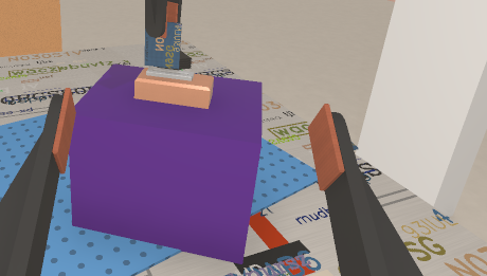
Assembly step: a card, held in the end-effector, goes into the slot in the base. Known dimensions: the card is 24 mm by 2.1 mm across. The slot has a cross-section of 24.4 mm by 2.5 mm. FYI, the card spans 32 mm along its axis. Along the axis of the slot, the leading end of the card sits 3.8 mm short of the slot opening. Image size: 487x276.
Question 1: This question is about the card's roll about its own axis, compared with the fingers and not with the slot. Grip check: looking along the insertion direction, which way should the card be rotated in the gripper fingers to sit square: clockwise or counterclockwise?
Clockwise
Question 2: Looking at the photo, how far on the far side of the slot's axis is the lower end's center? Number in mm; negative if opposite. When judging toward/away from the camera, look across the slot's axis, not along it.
-1.3
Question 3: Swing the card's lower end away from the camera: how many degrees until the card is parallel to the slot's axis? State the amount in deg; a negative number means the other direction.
-1
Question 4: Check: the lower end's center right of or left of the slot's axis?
Left
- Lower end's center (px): x=161, y=66
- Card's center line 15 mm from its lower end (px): x=162, y=46
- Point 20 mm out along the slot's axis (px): x=171, y=44
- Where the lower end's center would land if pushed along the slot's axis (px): x=161, y=71
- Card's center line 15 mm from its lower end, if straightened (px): x=162, y=46
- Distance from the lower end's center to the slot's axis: 6.2 mm
